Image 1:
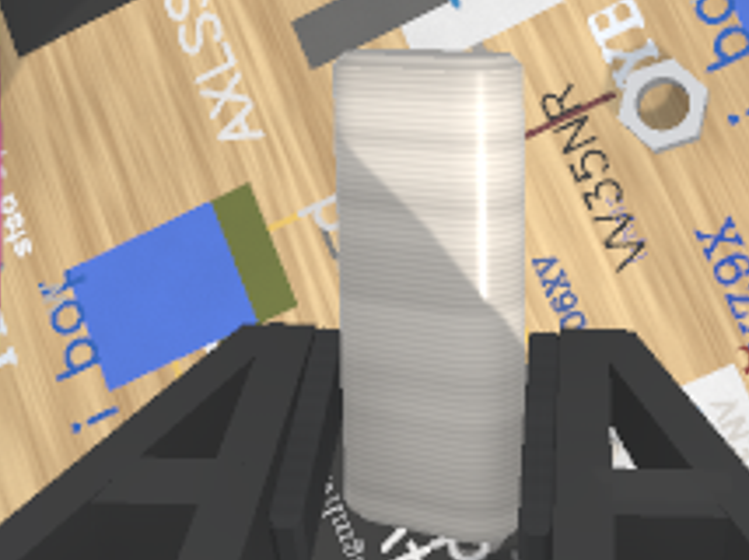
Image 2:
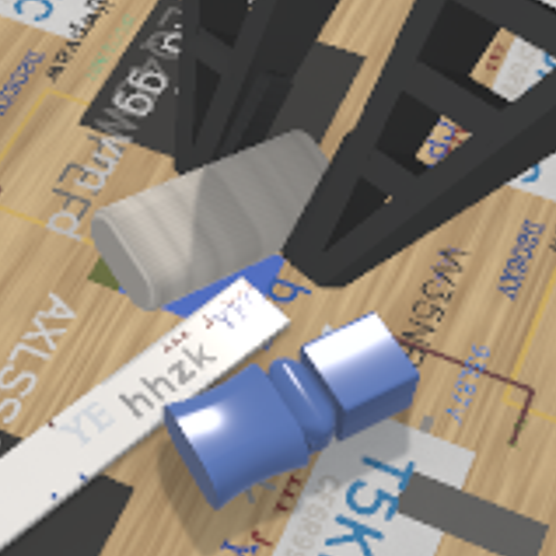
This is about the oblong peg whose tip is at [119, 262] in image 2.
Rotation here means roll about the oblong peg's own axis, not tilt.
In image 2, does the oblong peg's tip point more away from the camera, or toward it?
toward
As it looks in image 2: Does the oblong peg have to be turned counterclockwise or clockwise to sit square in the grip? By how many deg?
counterclockwise, 23.3°
